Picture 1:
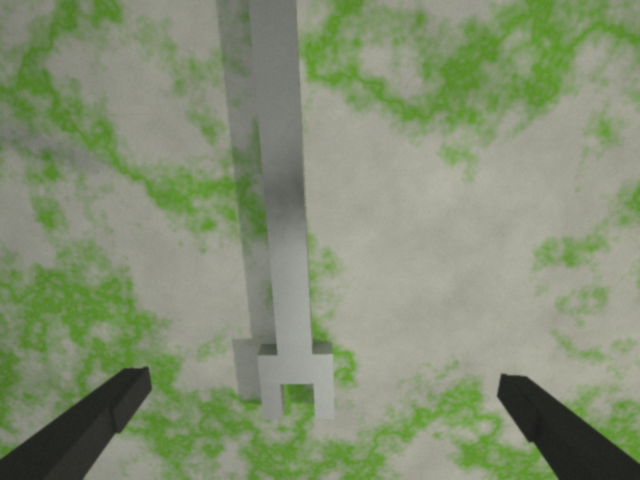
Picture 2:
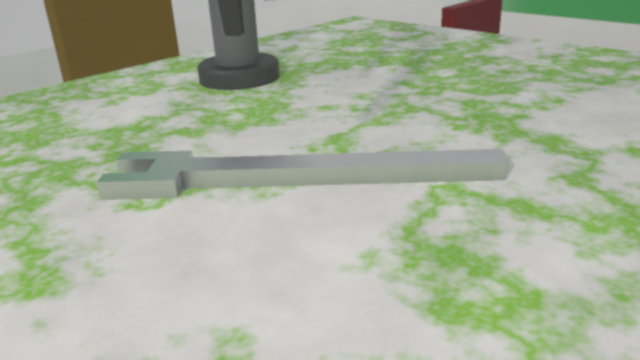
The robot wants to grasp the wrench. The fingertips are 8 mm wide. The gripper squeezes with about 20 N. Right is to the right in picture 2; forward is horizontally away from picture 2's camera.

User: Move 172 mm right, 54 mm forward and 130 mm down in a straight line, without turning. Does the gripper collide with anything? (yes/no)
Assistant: yes
